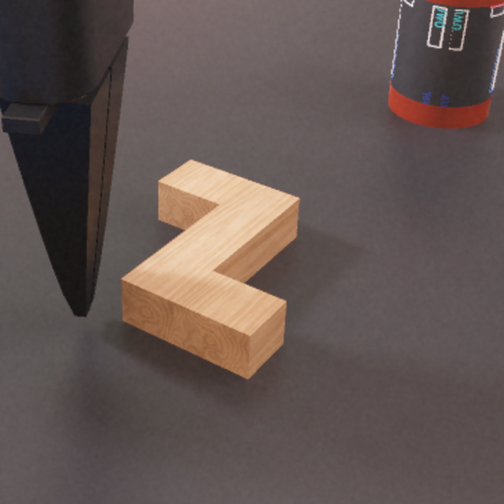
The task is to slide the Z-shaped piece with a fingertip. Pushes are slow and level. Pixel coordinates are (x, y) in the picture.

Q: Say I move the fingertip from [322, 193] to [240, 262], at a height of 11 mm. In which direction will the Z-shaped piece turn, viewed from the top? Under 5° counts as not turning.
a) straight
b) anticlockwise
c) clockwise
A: c
